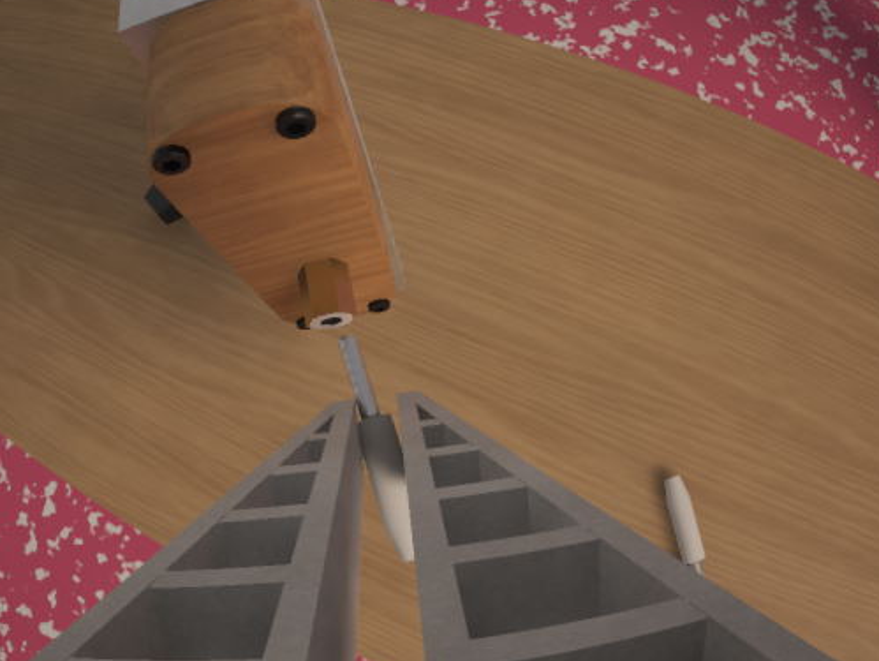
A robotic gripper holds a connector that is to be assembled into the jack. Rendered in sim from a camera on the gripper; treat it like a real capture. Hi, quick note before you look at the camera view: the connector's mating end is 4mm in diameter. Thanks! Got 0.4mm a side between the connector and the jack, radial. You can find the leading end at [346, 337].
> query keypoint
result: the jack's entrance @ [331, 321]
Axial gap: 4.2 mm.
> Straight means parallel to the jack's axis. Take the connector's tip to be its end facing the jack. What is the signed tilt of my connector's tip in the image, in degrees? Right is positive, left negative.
-6°
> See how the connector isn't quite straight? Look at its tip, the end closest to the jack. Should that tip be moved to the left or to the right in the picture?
Right
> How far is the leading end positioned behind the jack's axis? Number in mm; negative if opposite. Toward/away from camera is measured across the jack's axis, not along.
0
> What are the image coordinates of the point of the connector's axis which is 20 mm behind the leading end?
[375, 429]
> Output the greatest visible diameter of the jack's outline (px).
23
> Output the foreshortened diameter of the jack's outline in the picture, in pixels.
8
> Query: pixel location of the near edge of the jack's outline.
[330, 317]
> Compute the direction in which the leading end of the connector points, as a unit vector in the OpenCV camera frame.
[-0.29, -0.91, 0.31]
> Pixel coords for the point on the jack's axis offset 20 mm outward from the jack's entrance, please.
[348, 414]
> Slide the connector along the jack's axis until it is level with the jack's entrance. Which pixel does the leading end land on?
[343, 318]
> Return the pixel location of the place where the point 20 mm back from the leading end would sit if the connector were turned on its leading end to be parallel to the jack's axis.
[364, 432]
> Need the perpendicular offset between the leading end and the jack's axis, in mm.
2
